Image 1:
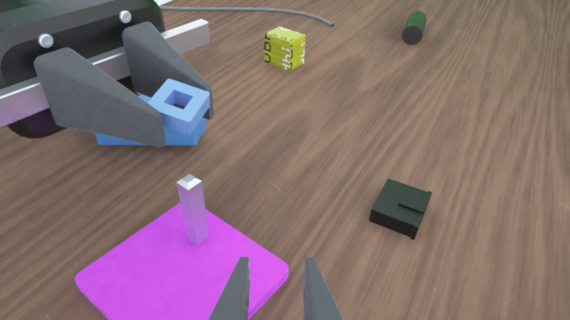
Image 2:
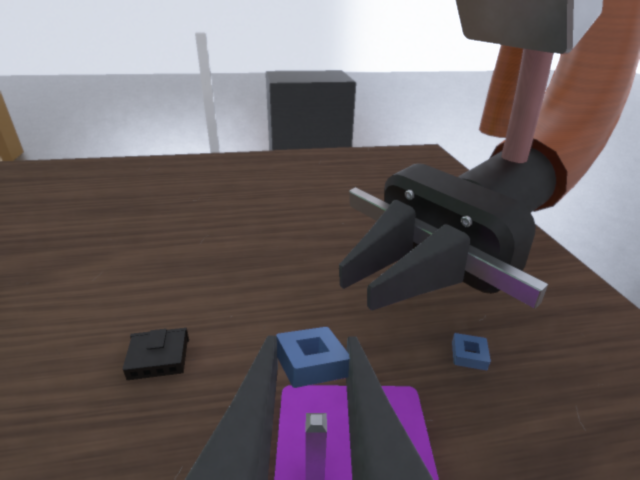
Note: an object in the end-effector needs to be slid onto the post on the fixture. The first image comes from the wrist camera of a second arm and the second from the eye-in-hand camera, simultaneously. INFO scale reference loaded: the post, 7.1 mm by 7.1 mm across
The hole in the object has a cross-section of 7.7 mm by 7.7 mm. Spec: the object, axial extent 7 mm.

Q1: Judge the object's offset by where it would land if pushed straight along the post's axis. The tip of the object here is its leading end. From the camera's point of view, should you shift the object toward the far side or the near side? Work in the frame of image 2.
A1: The far side

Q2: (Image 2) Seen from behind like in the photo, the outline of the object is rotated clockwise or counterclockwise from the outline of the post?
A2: counterclockwise

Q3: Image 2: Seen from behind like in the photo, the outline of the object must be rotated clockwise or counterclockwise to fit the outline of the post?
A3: clockwise

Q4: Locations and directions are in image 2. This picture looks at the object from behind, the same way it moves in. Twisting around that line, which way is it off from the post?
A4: Counterclockwise.

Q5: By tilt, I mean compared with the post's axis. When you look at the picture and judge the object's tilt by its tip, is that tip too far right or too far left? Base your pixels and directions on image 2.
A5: The tip is too far left.

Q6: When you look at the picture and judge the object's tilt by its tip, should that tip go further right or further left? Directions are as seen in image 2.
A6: The tip should go further right.

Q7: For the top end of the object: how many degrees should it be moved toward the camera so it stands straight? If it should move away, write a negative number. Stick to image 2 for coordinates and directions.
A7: +13°

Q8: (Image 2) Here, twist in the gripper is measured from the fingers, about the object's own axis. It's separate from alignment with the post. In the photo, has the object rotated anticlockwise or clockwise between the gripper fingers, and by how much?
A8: It has rotated 22° anticlockwise between the fingers.

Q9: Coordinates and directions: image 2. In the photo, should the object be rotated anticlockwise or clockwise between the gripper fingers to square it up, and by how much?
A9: It should be rotated 22° clockwise between the fingers.

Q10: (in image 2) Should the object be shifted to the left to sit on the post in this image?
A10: No

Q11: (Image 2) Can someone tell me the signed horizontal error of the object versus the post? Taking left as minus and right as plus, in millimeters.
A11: -2.1 mm

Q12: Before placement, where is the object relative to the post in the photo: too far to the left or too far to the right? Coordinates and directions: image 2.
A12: It's too far to the left.
